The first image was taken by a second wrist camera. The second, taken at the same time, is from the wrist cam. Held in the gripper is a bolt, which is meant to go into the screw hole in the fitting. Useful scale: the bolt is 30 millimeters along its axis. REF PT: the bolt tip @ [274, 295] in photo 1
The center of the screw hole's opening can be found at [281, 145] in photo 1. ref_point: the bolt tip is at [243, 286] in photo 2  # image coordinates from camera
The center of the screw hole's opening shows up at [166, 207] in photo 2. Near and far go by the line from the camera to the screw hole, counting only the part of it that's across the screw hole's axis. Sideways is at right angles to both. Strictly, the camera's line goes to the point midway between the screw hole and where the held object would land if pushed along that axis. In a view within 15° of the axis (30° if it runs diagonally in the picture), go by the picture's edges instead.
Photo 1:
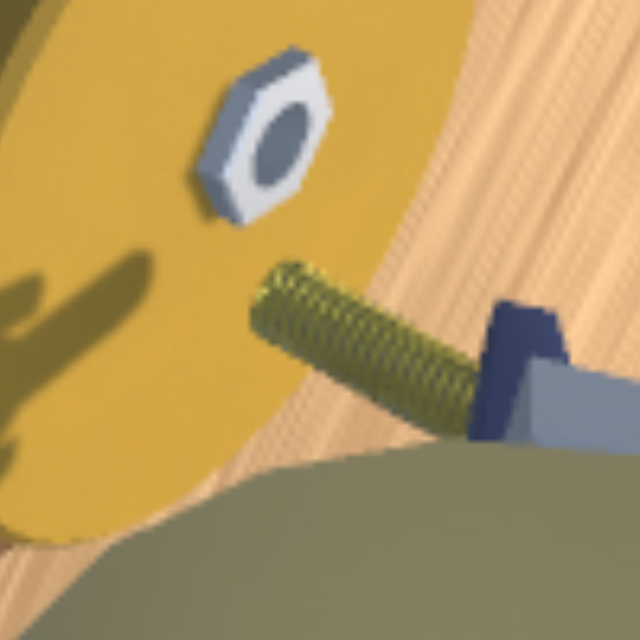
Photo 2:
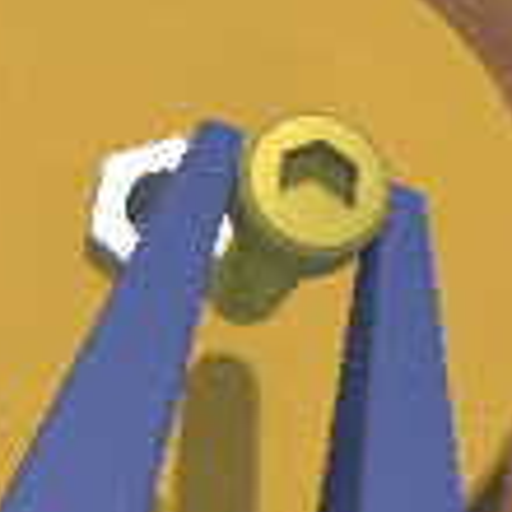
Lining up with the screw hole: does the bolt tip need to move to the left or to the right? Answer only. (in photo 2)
Left

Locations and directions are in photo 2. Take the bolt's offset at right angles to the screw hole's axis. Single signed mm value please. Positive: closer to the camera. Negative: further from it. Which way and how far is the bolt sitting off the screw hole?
6.5

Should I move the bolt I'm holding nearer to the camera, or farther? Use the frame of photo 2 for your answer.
I should move it farther.

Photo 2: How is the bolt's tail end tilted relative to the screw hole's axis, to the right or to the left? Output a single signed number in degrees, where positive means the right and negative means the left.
+1

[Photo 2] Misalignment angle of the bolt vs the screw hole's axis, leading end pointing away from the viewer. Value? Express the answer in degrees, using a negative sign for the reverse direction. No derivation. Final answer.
0

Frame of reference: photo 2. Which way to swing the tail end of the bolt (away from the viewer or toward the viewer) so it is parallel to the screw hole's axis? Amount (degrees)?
0°

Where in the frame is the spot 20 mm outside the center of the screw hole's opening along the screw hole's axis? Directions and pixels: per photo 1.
[465, 242]

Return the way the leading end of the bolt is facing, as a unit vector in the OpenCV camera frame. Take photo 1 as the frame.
[-0.83, -0.47, 0.29]

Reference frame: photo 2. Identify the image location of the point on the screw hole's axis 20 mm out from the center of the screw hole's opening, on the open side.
[197, 133]

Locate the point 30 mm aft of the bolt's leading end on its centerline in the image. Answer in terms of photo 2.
[318, 180]

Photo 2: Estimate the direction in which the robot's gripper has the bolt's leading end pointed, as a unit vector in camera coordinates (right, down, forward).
[-0.28, 0.37, 0.88]

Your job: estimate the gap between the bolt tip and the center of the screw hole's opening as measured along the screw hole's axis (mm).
7.3 mm

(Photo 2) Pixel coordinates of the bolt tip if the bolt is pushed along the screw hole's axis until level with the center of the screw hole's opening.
[229, 307]

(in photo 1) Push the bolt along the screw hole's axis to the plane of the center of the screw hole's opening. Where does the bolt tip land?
[208, 259]
